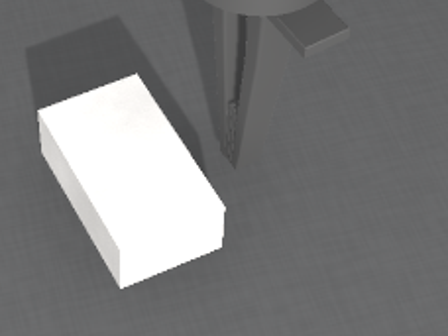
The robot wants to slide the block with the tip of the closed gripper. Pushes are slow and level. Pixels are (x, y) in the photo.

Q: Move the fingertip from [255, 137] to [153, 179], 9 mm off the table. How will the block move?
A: It slides along with almost no turn.
